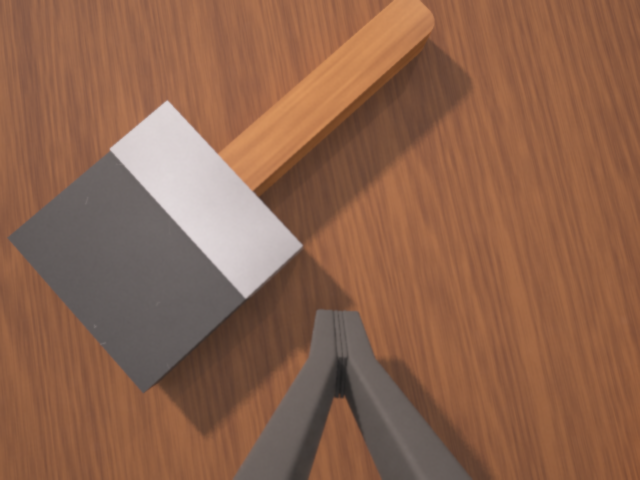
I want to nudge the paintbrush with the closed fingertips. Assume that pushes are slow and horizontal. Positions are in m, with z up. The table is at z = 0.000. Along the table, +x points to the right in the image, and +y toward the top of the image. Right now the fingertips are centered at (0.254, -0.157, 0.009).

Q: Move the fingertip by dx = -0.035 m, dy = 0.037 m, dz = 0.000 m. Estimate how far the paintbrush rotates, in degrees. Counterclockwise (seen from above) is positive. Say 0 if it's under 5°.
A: 0

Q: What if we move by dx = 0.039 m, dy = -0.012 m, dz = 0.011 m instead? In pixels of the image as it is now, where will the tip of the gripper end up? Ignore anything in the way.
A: (462, 372)

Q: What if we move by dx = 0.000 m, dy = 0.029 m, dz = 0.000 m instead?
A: (336, 243)
